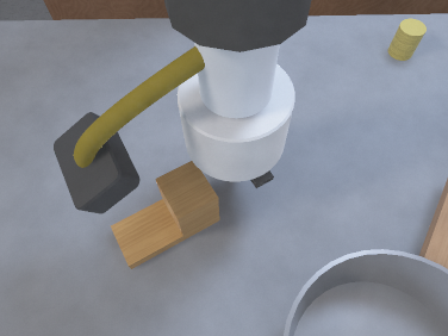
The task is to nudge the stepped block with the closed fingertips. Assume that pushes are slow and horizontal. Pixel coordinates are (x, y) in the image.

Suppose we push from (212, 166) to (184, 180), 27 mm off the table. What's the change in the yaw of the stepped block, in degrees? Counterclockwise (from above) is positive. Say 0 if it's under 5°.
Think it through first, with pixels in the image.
In the image, it goes mostly left.
The center of mass is at (179, 208).
The push's line passes above the center of mass.
Pushing left, above the center of mass, turns it counterclockwise.
Answer: 9
